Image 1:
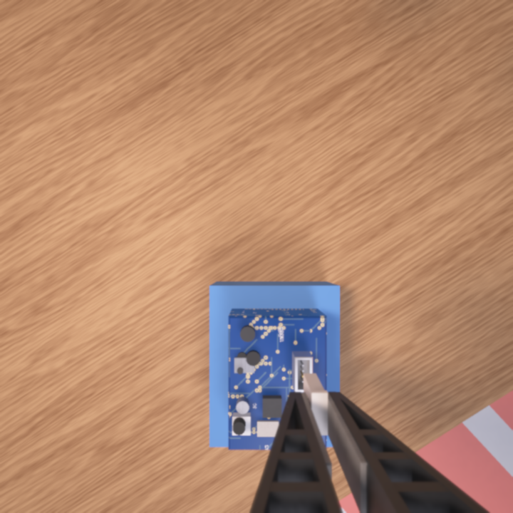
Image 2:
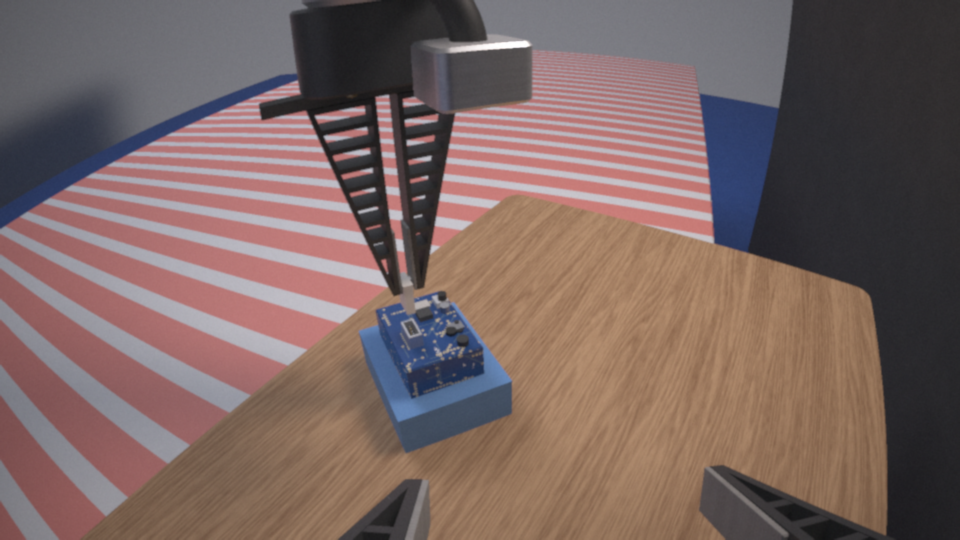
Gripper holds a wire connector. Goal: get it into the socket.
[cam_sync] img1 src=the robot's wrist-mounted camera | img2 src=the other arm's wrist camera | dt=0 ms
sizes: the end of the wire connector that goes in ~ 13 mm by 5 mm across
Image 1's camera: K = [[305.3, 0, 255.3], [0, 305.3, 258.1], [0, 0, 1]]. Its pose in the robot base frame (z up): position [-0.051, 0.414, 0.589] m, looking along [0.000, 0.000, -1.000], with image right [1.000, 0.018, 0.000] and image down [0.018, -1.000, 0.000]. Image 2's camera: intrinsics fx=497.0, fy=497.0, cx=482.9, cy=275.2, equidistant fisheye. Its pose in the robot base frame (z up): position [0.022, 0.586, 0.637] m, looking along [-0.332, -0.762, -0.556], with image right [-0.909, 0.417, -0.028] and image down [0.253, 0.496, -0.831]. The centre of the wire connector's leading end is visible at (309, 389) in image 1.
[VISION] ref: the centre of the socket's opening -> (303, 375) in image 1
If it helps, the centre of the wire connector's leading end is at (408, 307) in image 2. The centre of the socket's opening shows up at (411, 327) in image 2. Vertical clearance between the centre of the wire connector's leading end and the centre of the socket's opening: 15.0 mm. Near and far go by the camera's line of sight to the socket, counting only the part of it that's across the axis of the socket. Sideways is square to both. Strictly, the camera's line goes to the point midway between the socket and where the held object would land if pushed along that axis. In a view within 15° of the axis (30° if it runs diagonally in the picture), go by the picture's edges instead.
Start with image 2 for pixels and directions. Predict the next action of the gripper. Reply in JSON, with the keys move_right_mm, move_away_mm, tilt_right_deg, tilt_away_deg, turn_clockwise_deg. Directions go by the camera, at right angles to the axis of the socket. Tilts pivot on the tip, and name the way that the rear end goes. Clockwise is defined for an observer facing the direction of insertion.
{"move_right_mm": 0.0, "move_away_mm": 0.0, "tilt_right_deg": 0, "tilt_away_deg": 0, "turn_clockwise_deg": 0}

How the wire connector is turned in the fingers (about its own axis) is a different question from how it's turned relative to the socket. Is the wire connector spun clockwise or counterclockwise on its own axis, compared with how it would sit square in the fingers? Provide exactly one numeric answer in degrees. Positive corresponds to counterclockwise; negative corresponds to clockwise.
0
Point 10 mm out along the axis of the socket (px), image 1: (307, 384)
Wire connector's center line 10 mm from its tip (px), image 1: (314, 400)
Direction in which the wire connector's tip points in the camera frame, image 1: [0.00, 0.00, 1.00]
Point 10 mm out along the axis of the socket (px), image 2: (409, 314)
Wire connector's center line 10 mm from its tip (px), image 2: (406, 293)
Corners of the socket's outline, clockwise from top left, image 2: (402, 322), (411, 320), (419, 333), (410, 336)
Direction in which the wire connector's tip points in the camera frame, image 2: [0.03, 0.83, 0.56]
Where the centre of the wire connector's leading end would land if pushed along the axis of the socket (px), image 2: (411, 327)
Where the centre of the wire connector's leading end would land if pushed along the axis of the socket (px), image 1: (303, 375)
